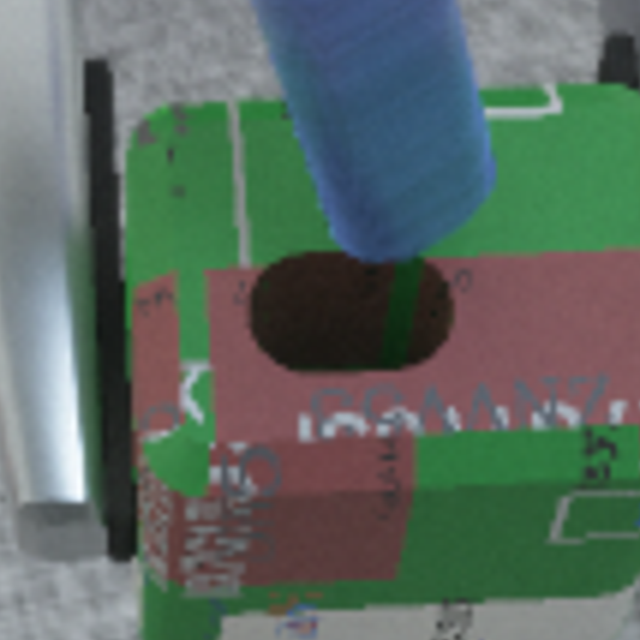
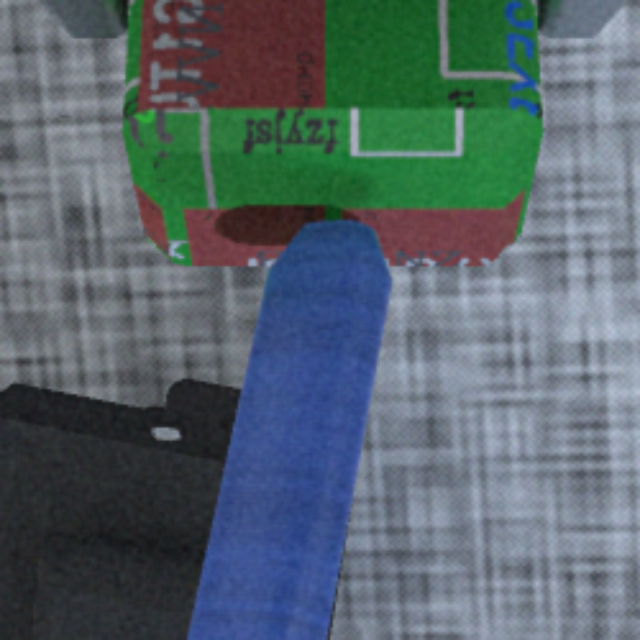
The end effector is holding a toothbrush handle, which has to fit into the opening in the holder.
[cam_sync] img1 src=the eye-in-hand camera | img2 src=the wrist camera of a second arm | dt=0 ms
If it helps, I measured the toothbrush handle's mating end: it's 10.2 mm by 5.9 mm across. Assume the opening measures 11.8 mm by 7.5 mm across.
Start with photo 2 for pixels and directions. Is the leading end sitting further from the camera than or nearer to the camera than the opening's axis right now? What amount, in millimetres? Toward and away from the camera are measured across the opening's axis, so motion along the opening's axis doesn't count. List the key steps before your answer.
Photo 2: leading end at [338, 232], opening at [287, 225]
Photo 1: leading end at [419, 220], opening at [350, 310]
Let g be the gap along the axis, d the offset away from photo 2's camera, and s the offset to the right in photo 2
s ≈ 4.0 mm
In photo 2 it looks 0.5 mm out along the axis: 0.9 g + 0.44 d - 0.01 s = 0.5
In photo 1 it looks 5.6 mm out along the axis: 0.37 g - 0.91 d + 0.18 s = 5.6
Solving: g = 2.7 mm, d = -4.3 mm
Answer: 4.3 mm nearer

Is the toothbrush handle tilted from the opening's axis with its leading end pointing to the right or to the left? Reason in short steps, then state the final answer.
Leading end at [338, 232]
30 mm back along its center line: [263, 605]
If it were straight, that would be at [339, 613]
The difference has a component of 76.0 px to the left
At about 14.14 px/mm, that's 76.0 / 14.14 = 5.4 mm
Its rear end leans asin(5.4 / 30) = 10° that way, so its leading end points to the right
Answer: right

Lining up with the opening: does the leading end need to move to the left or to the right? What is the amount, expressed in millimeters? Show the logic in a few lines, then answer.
Leading end at [338, 232], opening at [287, 225]
Gap along the axis ≈ 2.7 mm
Pushed straight in, it lands at [338, 201]
Its miss has a component of 51.0 px to the right
Scale that way ≈ 12.64 px/mm
Offset = 51.0 / 12.64 = 4.0 mm
Answer: 4.0 mm left

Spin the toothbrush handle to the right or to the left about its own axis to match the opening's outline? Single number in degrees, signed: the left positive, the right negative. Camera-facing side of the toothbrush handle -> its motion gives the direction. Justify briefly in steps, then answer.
Across its leading end, its midline runs from [305, 234] to [373, 229]
Matched to the opening, that would run from [300, 226] to [377, 238]
So it's rolled about 27° to the left
Answer: -27
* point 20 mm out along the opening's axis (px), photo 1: [371, 170]
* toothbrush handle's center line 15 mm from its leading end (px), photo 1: [388, 112]
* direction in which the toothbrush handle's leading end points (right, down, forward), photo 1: [0.18, 0.40, 0.90]
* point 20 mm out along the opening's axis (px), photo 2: [285, 462]
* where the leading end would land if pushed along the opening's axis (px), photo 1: [416, 238]

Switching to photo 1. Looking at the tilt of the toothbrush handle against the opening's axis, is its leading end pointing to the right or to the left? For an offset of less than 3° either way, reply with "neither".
right
